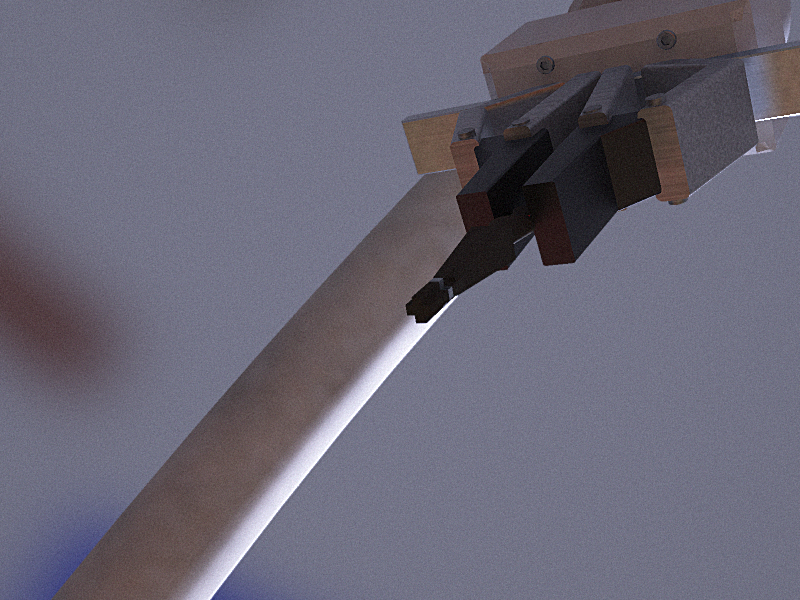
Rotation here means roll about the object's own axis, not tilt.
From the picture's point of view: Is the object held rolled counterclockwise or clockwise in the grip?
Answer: clockwise
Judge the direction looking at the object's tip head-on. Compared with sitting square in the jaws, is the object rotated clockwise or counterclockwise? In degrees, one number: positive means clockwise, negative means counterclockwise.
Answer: 6
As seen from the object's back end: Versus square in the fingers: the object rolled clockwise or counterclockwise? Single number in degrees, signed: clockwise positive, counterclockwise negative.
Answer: -6
